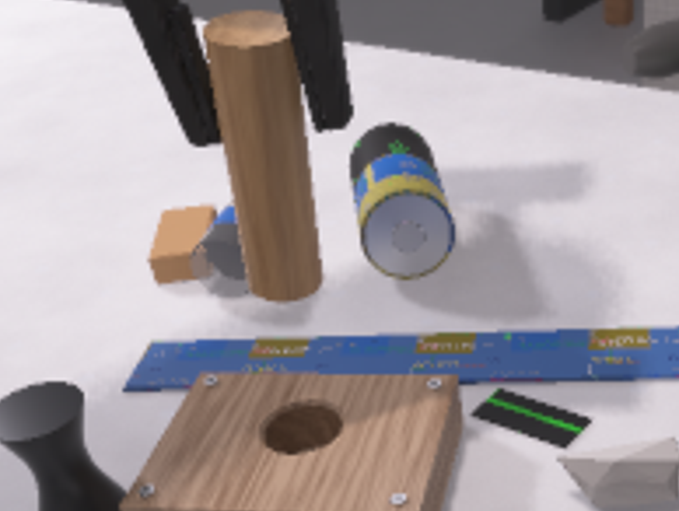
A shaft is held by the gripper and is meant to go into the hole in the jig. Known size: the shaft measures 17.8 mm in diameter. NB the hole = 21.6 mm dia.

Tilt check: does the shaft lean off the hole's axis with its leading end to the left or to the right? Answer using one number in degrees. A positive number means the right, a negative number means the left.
-5
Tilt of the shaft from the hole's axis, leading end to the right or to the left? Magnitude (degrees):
left, 5 degrees
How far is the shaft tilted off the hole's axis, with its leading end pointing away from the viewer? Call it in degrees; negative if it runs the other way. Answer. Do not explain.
+6
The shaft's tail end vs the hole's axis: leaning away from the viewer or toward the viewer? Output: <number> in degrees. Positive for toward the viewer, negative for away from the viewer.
+6
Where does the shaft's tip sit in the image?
(285, 280)
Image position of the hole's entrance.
(302, 426)
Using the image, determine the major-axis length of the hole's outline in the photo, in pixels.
81 px
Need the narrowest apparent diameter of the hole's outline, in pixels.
47 px
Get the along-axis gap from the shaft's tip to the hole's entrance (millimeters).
43 mm
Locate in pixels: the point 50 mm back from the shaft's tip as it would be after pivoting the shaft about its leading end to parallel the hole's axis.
(230, 59)
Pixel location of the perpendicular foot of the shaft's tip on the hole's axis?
(263, 281)
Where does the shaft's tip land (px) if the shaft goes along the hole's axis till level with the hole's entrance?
(322, 425)
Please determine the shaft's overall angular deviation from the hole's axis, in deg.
7 degrees
